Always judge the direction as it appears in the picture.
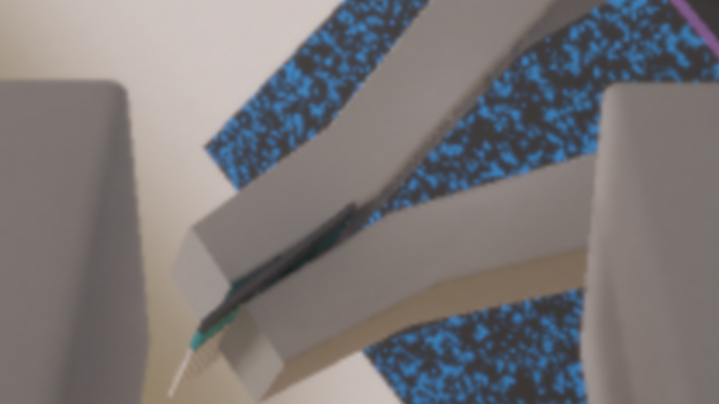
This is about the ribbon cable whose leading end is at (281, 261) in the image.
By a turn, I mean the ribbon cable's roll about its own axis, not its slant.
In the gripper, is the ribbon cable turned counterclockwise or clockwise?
counterclockwise
